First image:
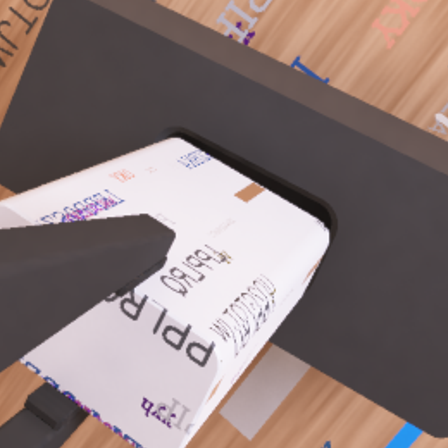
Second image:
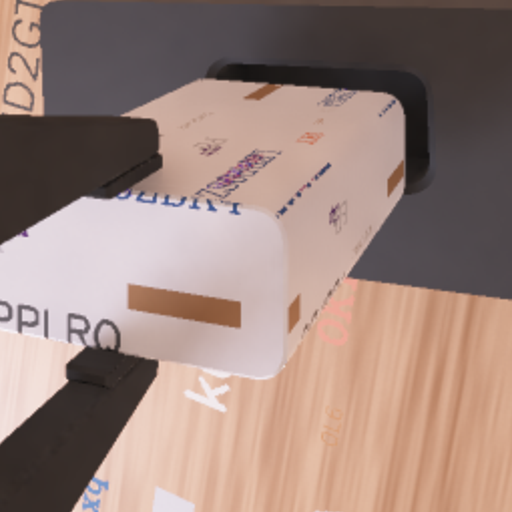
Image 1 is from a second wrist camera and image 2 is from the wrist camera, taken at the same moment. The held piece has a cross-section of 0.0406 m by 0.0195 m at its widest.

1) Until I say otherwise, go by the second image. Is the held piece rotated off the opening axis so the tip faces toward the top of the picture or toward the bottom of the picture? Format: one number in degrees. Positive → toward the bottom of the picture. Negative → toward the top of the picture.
1
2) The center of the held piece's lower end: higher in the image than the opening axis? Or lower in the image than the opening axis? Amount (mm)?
lower, 1.1 mm
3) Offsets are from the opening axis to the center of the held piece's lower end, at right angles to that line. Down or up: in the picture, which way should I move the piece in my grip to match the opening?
up
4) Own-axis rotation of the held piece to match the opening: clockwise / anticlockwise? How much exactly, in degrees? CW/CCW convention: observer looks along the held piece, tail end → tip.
anticlockwise, 2°
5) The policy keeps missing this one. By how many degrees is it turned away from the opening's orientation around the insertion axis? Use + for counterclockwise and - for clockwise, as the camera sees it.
-2°
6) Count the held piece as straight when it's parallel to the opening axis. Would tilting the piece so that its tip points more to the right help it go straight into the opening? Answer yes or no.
yes
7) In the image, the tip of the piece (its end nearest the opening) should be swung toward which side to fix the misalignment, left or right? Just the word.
right
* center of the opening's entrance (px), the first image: [231, 210]
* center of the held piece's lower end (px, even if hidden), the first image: [229, 218]
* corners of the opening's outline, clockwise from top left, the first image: [168, 126], [337, 214], [297, 298], [133, 205]
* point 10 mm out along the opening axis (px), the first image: [219, 220]
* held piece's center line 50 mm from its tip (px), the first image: [135, 285]
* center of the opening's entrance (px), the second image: [314, 123]
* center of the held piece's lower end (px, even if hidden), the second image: [291, 139]
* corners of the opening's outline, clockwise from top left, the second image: [210, 63], [424, 73], [428, 188], [215, 168]
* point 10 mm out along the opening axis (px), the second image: [297, 135]
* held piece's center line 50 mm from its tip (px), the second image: [187, 220]
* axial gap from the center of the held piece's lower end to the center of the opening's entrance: 8.8 mm
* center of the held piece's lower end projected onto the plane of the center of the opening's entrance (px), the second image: [306, 128]
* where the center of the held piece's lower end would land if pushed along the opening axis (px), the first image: [239, 209]
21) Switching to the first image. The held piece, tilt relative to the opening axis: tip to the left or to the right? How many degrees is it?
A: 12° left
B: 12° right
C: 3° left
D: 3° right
D
